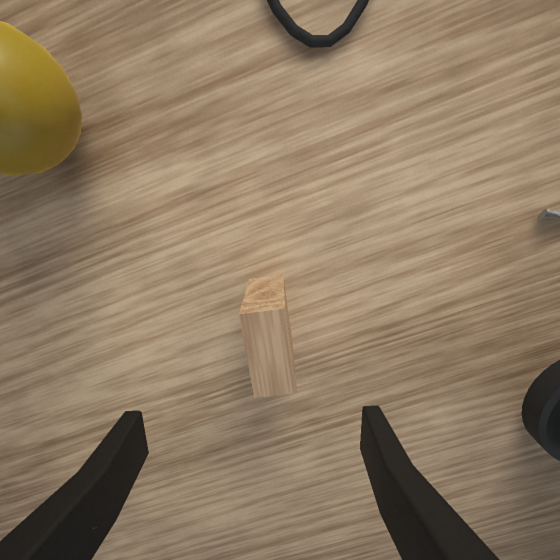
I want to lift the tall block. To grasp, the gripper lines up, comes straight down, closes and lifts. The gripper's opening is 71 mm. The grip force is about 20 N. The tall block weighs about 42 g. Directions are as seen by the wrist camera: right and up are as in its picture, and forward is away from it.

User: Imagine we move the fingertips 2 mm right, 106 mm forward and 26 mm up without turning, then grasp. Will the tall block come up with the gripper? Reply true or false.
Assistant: true

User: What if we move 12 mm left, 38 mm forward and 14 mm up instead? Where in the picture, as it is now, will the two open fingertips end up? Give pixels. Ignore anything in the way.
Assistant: [154, 360] and [313, 357]

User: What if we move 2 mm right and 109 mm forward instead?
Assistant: [216, 355] and [323, 353]

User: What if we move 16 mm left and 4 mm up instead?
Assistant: [97, 422] and [313, 417]

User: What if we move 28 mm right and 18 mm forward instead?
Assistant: [239, 410] and [422, 406]
